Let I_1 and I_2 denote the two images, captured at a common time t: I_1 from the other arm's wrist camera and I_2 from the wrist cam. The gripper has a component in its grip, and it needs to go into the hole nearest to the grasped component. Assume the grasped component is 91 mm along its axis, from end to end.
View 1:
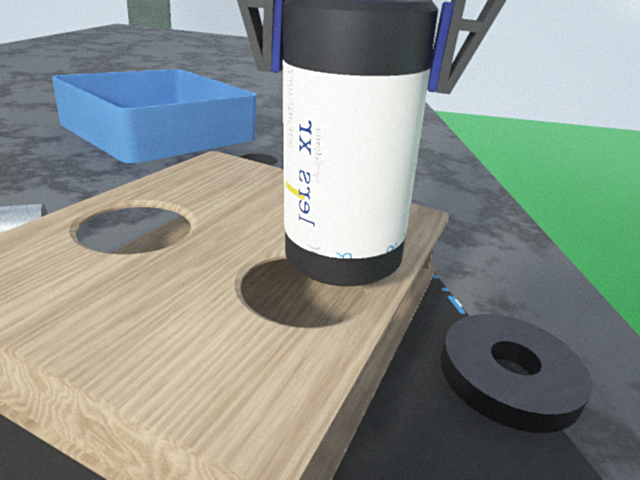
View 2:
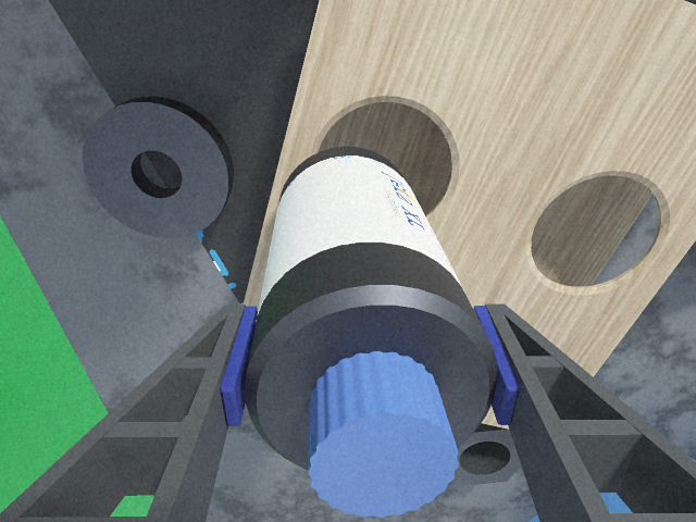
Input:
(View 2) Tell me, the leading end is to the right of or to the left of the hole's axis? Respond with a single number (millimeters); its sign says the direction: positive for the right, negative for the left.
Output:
-12.5

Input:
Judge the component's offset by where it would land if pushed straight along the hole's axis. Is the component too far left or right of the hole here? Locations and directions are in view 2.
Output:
left

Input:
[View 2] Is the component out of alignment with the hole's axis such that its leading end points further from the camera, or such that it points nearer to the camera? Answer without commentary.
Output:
Further

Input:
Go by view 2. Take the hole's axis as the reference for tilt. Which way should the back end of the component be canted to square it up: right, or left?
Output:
It should be canted left.

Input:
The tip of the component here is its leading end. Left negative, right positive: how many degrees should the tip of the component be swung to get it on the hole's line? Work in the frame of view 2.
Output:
4°

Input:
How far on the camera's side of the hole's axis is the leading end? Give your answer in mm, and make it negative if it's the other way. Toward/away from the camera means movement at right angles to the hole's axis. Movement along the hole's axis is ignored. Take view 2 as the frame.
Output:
-7.5

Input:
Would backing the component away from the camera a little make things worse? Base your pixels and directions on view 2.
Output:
Yes
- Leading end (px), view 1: (343, 255)
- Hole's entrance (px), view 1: (303, 283)
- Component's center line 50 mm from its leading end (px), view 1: (353, 110)
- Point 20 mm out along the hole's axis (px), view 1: (308, 232)
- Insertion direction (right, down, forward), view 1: [-0.09, 0.87, 0.48]
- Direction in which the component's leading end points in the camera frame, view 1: [-0.03, 0.86, 0.51]
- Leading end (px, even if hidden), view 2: (346, 210)
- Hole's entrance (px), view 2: (383, 173)
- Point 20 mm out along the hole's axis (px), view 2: (388, 199)
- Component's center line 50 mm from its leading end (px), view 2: (359, 300)
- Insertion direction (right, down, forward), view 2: [-0.01, -0.49, 0.87]
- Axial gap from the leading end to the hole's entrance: 8.4 mm
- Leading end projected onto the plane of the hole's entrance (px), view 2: (346, 199)
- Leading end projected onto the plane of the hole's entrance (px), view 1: (340, 275)

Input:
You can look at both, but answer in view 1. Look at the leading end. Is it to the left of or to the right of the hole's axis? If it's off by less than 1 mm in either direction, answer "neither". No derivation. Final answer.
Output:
Right
